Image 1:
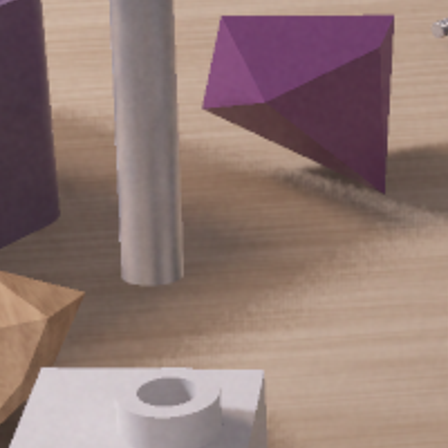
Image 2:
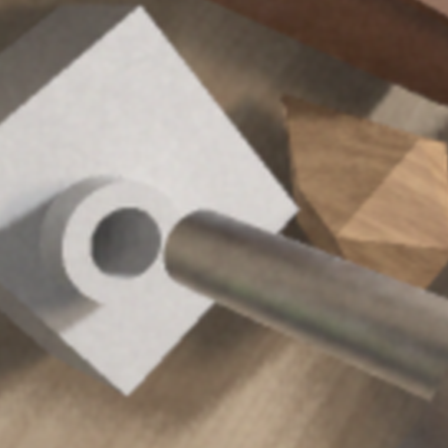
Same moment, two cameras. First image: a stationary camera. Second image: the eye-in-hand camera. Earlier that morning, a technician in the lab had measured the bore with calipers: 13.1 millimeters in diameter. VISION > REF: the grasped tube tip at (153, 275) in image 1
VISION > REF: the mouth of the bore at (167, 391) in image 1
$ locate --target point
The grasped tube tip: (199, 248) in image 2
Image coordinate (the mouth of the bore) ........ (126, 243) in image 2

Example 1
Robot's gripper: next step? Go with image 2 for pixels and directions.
Tilt the grasped tube's tail end 3° up in the image and 7° towards the camera, pivoting on its tip. Move the grasped tube 0.0029 m down in the image and 0.0049 m away from the camera. Then push it straight in.
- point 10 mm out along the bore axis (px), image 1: (164, 350)
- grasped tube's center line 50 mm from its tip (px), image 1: (142, 35)
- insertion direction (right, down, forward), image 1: [0.03, 0.90, 0.43]
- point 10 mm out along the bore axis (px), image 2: (155, 253)
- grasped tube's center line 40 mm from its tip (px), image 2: (383, 325)
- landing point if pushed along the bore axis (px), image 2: (107, 219)
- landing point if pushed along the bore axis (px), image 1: (161, 404)
